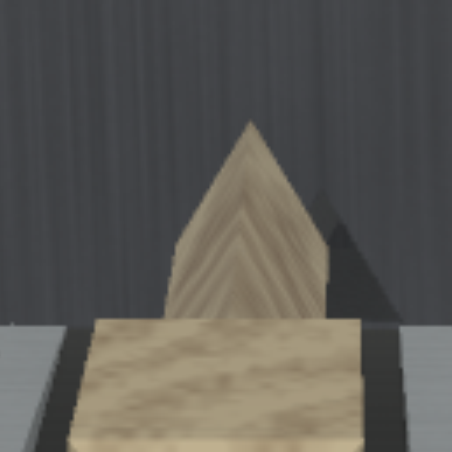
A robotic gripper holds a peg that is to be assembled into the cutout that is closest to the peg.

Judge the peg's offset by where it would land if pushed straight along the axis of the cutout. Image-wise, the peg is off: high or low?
High

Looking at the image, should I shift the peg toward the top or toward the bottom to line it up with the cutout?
Shift it toward the bottom of the image.

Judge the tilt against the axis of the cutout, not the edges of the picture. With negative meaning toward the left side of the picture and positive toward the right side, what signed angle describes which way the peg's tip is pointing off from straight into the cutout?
-11°

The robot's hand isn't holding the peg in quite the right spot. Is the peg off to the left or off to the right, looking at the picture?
It's off to the left.

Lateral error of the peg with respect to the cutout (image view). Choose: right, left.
Left

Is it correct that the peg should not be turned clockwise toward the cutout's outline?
Yes

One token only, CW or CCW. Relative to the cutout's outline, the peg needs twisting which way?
CCW

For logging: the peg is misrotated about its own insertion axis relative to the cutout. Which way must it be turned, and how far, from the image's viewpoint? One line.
counterclockwise 3 degrees

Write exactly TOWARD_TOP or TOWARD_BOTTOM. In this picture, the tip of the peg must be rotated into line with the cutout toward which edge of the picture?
TOWARD_BOTTOM
